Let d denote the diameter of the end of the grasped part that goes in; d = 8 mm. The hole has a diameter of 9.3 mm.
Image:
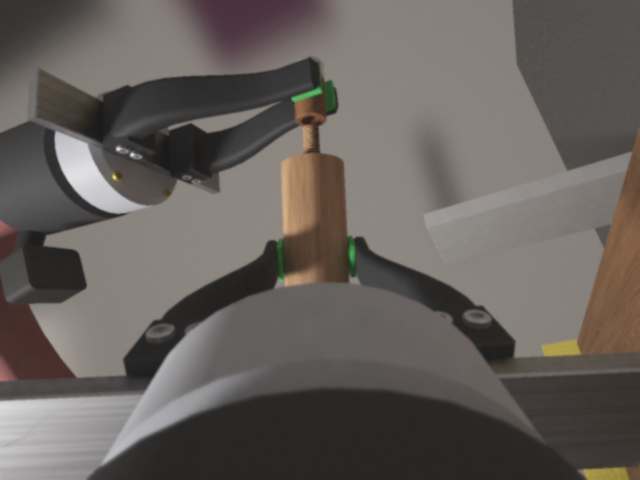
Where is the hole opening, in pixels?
(311, 120)
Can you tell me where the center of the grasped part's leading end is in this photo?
(310, 128)
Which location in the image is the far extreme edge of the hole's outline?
(311, 125)
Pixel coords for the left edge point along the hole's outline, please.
(300, 121)
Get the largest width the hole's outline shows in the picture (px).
20 px
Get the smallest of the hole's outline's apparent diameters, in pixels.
9 px
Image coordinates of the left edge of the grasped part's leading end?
(302, 128)
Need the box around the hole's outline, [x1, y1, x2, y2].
[300, 116, 321, 125]
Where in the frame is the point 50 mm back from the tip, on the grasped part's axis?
(315, 234)
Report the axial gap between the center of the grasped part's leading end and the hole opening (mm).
1.8 mm
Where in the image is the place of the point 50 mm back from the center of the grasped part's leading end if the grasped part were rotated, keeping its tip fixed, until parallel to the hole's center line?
(315, 234)
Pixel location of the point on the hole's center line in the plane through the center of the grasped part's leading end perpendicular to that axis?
(311, 124)
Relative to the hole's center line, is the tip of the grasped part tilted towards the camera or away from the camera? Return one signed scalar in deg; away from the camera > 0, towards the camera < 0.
0
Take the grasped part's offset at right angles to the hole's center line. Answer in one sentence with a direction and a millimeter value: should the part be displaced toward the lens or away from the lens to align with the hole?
It should be displaced 4.0 mm toward the lens.
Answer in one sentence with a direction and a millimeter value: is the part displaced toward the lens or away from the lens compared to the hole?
It is displaced 4.0 mm away from the lens.
